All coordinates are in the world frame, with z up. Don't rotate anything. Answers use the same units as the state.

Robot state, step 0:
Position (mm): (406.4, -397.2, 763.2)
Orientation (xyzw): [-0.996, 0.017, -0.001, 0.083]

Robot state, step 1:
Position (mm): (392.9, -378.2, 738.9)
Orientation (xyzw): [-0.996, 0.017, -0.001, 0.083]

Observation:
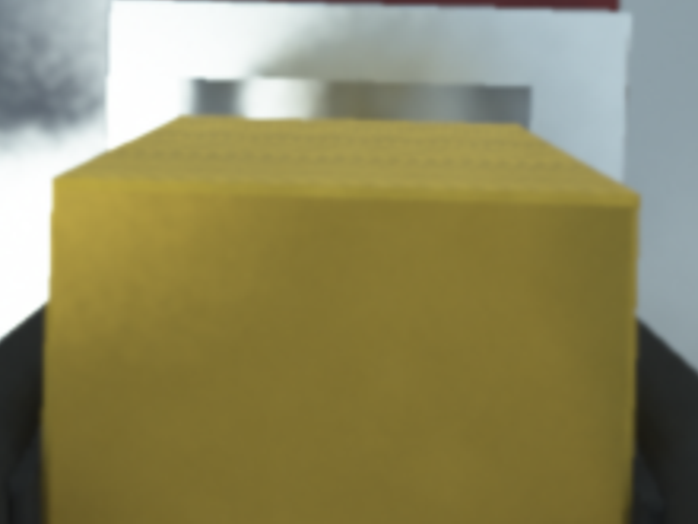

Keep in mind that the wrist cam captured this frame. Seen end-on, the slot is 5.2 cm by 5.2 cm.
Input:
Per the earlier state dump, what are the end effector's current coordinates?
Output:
(392.9, -378.2, 738.9)
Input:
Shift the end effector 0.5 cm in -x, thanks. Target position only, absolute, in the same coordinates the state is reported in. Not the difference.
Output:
(387.9, -378.2, 738.9)
